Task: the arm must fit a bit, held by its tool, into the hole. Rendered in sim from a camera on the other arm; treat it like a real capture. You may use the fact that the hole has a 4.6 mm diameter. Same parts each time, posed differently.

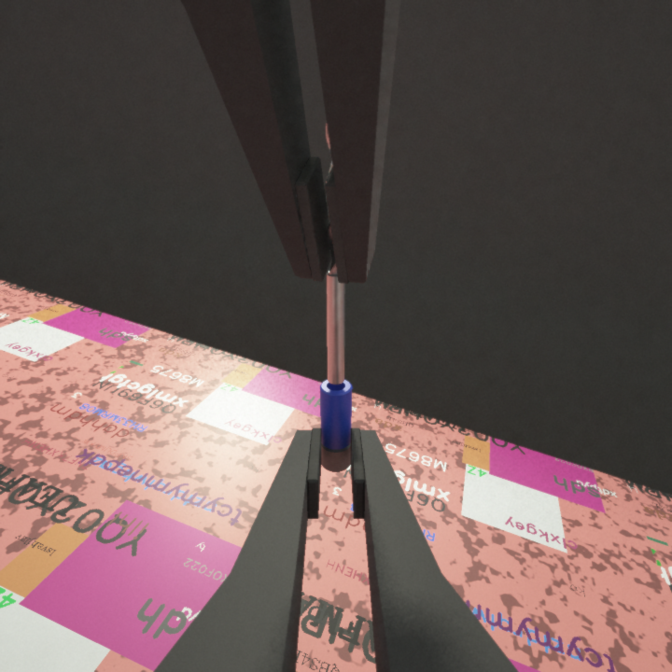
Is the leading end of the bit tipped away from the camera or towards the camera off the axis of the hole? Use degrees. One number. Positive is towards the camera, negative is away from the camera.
0
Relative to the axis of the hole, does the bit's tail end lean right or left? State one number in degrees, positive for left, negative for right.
0
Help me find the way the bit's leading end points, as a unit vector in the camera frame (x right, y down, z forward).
[0.00, 0.90, 0.43]
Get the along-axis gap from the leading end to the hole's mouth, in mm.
1 mm

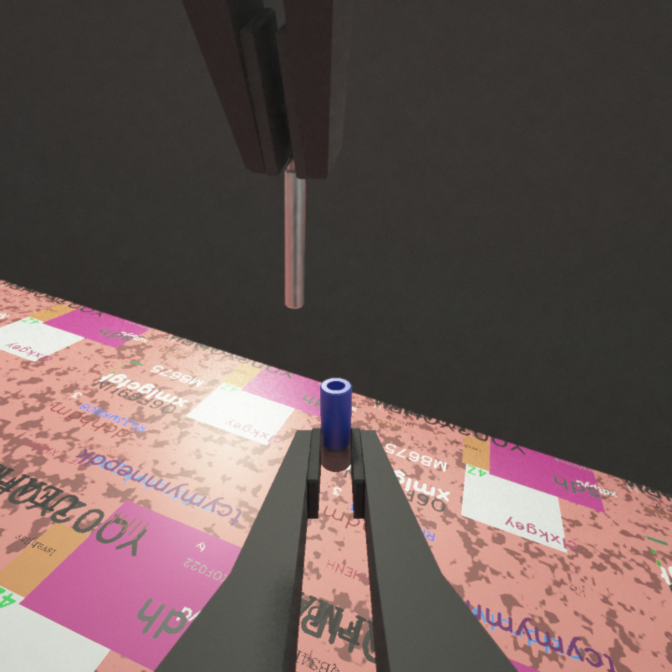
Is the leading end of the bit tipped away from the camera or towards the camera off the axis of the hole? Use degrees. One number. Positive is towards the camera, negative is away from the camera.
-2
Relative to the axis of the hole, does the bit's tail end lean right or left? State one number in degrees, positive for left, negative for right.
-3
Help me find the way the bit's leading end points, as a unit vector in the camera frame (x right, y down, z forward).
[-0.05, 0.89, 0.46]
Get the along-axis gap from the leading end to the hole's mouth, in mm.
23 mm

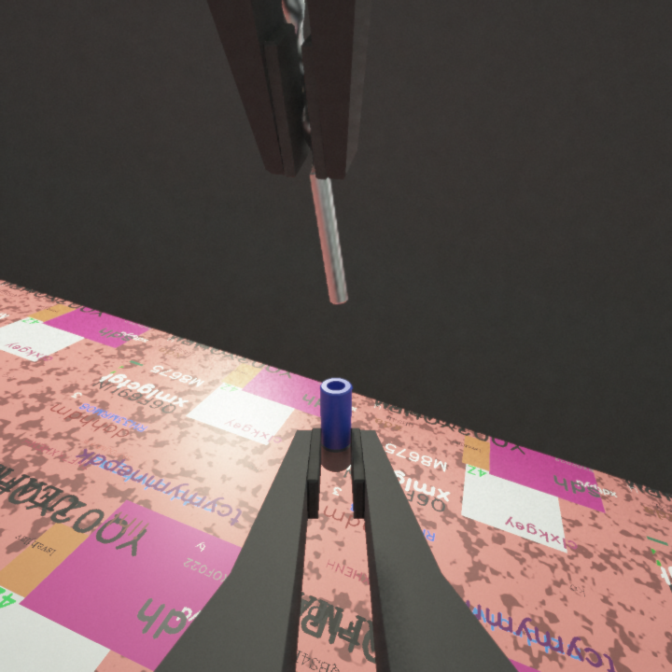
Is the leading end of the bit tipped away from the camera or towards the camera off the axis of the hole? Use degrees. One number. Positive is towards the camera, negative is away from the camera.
3
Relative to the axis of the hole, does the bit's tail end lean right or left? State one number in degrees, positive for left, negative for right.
9
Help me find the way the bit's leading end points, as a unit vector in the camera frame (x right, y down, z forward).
[0.15, 0.91, 0.38]
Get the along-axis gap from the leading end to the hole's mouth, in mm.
22 mm

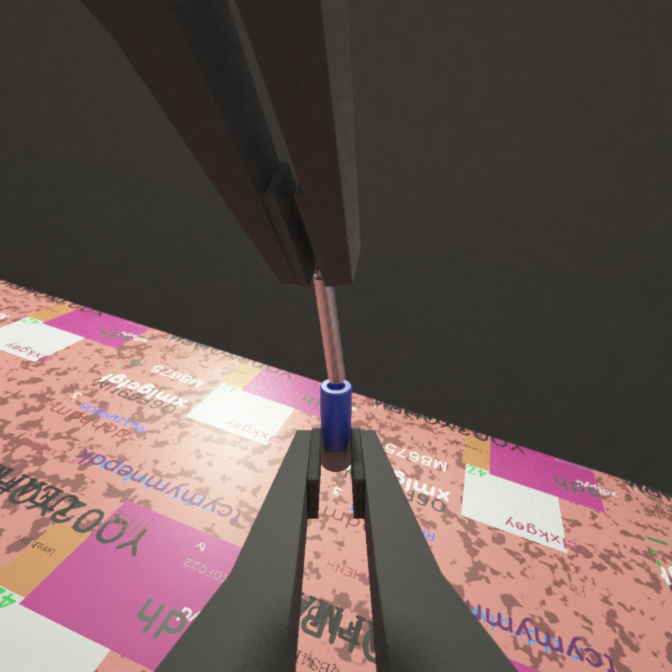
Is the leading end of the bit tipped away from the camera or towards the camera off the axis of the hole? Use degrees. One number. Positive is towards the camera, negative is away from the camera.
-5
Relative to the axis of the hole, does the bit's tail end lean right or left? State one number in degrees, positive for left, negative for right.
6
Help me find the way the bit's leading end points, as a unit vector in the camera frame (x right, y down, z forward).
[0.11, 0.86, 0.50]
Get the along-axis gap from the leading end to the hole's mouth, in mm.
2 mm
